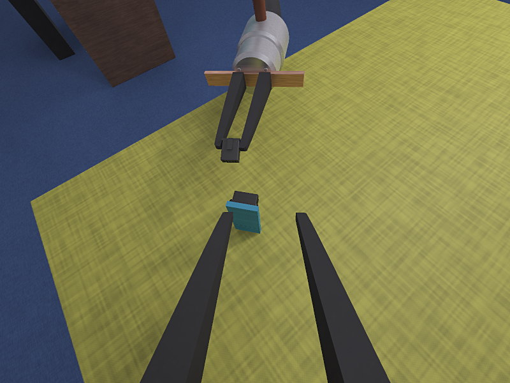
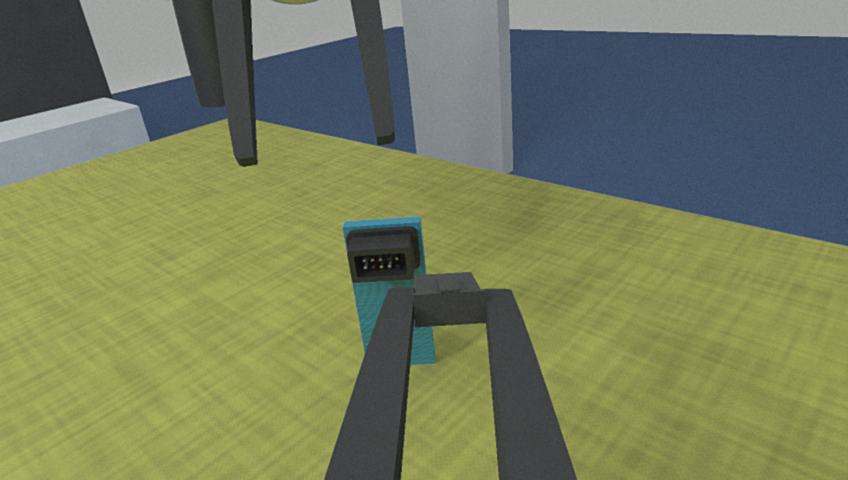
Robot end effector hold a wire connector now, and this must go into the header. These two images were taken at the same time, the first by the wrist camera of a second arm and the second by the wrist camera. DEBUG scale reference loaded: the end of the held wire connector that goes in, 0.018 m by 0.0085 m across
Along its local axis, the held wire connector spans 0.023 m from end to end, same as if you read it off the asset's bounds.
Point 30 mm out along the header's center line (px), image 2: (370, 313)
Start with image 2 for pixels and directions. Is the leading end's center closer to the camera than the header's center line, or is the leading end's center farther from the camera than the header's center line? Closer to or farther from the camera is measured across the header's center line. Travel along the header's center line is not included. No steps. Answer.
Closer
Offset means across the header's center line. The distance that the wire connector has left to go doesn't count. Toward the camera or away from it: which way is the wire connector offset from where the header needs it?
Toward
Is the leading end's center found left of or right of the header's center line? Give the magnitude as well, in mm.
22 mm right
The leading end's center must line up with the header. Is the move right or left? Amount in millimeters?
22 mm left
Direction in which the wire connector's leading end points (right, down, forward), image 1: [-0.07, 0.98, -0.18]
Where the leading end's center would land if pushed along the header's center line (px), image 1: (221, 187)
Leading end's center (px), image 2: (443, 286)
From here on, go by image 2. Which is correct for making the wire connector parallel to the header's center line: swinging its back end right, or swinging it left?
Left
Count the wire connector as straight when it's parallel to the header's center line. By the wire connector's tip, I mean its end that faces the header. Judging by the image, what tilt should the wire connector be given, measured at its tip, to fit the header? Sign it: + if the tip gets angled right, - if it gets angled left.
3°
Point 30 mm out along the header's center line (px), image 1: (253, 170)
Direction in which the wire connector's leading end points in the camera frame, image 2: [-0.05, -0.16, 0.99]
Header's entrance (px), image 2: (380, 265)
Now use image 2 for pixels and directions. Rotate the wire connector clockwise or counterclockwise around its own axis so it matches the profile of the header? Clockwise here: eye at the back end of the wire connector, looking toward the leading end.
Counterclockwise
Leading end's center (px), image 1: (229, 161)
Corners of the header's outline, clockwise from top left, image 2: (353, 256), (404, 252), (407, 274), (357, 277)
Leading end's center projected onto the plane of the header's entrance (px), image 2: (444, 239)
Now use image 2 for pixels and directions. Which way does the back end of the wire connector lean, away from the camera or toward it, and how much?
Toward the camera, 18 degrees.
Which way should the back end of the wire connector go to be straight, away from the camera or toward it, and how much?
Away from the camera, 18 degrees.
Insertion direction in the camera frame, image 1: [-0.21, 0.87, -0.45]
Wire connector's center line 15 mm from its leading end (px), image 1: (231, 147)
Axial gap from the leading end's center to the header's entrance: 31 mm
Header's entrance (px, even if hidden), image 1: (246, 195)
